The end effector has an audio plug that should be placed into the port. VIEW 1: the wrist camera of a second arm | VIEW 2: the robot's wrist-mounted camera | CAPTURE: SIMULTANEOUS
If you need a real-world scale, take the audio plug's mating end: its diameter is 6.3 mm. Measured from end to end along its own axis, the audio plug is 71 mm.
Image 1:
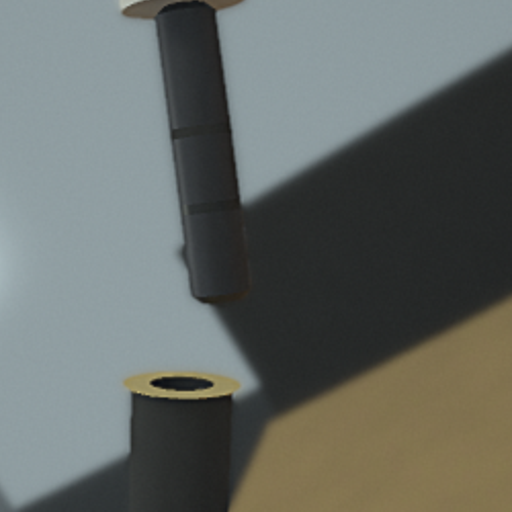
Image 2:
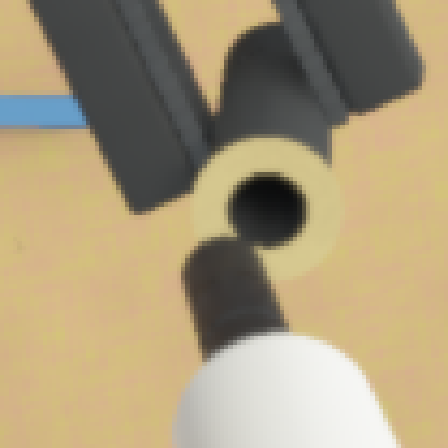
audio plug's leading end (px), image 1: [222, 301]
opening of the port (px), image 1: [182, 383]
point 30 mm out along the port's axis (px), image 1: [188, 83]
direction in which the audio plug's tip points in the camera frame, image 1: [0.13, 0.98, 0.12]
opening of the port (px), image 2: [267, 210]
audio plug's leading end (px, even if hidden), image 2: [221, 270]
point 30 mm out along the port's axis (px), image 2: [258, 358]
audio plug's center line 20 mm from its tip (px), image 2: [255, 369]
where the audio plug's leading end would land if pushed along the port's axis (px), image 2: [226, 233]
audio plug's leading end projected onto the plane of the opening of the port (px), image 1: [219, 383]
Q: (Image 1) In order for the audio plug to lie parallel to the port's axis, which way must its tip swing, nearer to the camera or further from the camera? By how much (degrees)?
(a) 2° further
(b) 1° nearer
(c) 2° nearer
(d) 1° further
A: a
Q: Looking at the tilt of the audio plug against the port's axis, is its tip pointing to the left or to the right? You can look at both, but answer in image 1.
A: right
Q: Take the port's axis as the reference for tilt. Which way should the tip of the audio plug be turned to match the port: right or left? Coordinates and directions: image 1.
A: Left
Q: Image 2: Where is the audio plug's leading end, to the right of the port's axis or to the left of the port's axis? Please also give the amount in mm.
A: 3.1 mm left
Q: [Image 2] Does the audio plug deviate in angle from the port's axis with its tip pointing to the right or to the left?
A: left
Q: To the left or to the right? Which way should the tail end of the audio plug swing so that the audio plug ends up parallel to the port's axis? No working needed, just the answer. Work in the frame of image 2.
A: left
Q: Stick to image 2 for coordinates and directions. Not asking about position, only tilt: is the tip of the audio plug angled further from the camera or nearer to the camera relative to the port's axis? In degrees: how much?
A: 2° further
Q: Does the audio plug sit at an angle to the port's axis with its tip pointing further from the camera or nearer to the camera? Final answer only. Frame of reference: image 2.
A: further
